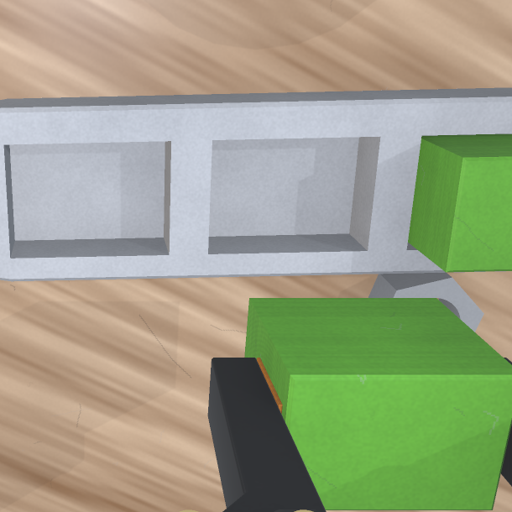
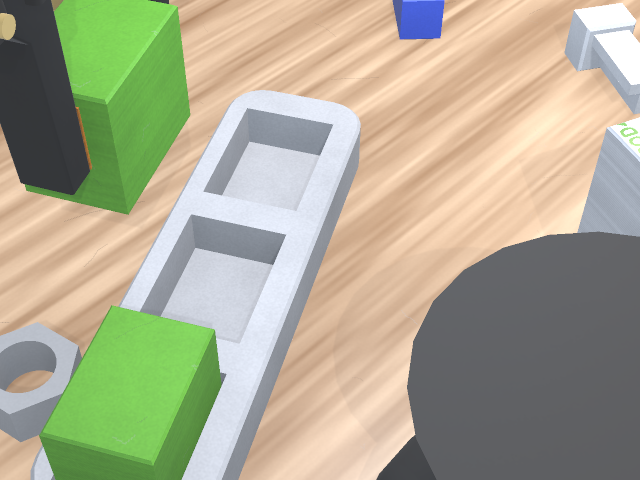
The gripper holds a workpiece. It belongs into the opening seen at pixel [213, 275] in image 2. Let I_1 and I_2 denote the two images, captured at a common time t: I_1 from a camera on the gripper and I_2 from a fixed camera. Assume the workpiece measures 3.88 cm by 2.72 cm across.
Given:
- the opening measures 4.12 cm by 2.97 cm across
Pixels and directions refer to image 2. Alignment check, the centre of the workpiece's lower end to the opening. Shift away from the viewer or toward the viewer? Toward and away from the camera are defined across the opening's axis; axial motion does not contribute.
Toward
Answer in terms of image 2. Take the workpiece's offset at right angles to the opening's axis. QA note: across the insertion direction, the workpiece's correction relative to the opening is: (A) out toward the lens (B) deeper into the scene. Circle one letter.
A
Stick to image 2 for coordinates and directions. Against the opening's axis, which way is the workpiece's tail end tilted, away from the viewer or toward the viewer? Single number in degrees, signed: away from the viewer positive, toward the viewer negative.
0.0
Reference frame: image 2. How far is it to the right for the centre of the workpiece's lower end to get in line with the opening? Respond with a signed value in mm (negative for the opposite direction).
21.6
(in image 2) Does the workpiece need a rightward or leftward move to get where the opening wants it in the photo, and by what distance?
Rightward, 21.6 mm
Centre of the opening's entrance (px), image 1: (292, 197)
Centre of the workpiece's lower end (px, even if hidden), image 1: (334, 355)
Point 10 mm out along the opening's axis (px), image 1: (302, 207)
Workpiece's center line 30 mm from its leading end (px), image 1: (385, 431)
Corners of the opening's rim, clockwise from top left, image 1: (212, 140), (380, 136), (367, 251), (208, 254)
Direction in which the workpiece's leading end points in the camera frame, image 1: [0.00, -0.35, 0.94]
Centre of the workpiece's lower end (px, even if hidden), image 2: (112, 153)
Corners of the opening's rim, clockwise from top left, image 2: (191, 214), (286, 234), (239, 343), (135, 319)
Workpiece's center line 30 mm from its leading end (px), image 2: (92, 57)
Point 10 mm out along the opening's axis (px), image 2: (211, 251)
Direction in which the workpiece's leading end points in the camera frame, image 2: [-0.01, 0.68, 0.73]
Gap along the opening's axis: 40.3 mm
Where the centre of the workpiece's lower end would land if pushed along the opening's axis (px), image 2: (133, 258)
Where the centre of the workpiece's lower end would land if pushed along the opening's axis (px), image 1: (287, 286)
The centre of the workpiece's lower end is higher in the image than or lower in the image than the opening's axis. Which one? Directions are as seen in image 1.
Lower
